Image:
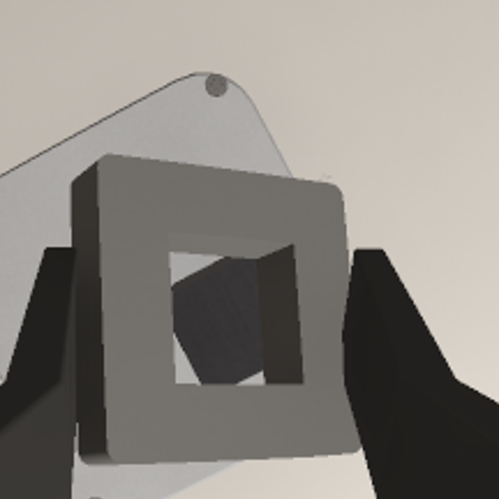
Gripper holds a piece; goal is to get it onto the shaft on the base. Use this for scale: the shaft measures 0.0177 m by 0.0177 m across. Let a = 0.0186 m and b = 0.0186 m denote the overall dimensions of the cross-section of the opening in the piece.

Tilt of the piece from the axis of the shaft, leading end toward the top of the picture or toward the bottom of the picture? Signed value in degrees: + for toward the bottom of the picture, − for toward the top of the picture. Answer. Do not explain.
+15
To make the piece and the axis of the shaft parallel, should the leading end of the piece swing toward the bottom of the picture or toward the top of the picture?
up
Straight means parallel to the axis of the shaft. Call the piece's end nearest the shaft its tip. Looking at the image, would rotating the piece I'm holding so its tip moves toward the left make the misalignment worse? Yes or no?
Yes
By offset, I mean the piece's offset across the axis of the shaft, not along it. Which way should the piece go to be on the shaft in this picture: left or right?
right
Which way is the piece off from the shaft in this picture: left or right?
left
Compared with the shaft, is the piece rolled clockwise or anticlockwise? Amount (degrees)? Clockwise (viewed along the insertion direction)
28° clockwise
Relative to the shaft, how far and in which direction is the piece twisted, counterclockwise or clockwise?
It's twisted 28° clockwise.
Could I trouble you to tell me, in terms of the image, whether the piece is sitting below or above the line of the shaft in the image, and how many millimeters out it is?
Above, 3 mm
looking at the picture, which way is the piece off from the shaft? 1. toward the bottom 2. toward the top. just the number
2
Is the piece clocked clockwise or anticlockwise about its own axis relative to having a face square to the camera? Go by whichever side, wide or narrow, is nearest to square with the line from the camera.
clockwise
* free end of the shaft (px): (231, 325)
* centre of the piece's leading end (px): (202, 322)
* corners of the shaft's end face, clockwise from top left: (157, 301), (255, 250), (305, 348), (208, 398)
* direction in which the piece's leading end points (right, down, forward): [-0.43, 0.18, 0.89]
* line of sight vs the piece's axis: 31°
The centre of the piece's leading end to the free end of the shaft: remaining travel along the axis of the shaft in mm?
Unclear when looking along the axis: probably 13 to 29 mm. A look from the side would help.
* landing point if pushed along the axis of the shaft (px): (204, 307)
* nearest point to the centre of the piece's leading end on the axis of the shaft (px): (234, 344)
